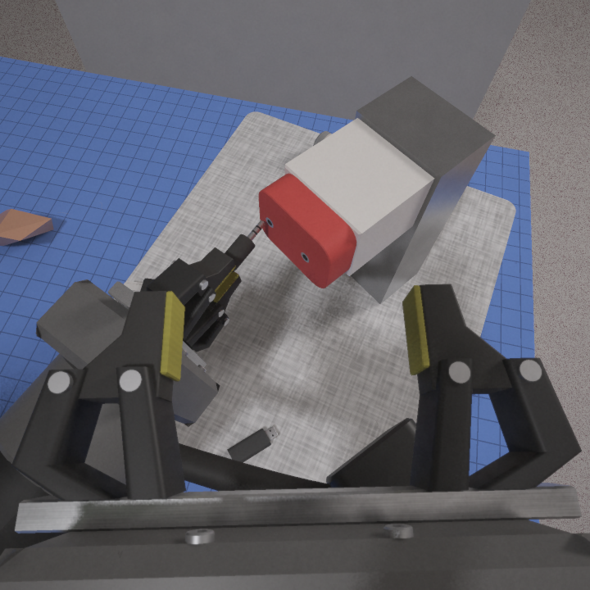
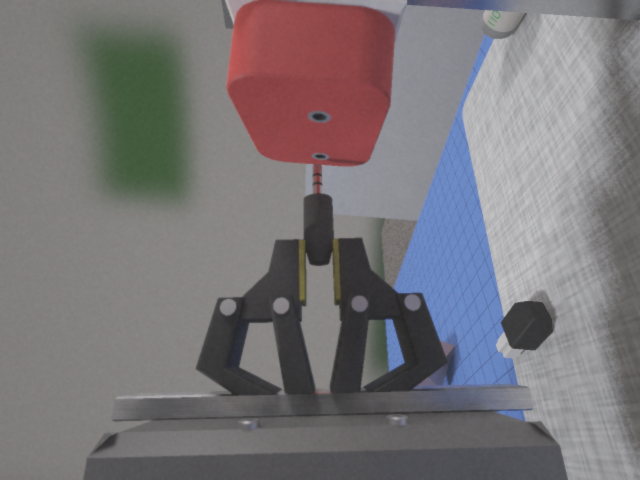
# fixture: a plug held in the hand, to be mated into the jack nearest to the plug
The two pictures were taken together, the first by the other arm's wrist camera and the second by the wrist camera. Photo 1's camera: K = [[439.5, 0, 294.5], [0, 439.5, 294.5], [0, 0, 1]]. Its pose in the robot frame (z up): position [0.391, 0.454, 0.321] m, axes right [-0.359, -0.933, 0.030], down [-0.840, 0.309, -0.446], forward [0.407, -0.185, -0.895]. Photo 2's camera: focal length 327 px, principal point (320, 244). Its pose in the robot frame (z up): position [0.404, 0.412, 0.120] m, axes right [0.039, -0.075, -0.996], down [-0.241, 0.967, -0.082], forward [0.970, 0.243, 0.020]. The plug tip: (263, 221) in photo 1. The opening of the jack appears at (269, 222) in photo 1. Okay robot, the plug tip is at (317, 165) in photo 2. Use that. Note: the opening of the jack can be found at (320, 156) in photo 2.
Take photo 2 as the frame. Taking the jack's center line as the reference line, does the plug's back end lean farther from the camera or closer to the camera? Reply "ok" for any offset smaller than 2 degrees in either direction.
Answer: closer
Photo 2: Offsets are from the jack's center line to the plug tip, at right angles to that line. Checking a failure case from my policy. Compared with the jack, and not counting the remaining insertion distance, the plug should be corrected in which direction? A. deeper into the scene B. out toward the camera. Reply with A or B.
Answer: B
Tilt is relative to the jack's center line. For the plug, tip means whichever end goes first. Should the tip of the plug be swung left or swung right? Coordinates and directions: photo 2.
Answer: It should be swung right.
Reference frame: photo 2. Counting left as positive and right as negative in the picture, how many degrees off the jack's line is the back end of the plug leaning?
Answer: -6°
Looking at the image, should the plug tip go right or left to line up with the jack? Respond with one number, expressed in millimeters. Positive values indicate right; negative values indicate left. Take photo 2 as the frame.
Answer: 1.0
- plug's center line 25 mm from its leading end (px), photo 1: (234, 256)
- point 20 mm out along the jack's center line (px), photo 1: (240, 242)
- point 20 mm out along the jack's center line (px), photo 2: (315, 211)
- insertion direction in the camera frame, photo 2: [0.08, -0.99, 0.10]
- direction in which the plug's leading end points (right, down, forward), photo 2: [-0.02, -0.94, 0.33]
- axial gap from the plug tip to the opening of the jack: 2.8 mm
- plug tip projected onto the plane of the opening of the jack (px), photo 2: (317, 158)
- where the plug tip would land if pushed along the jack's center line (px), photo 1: (267, 219)
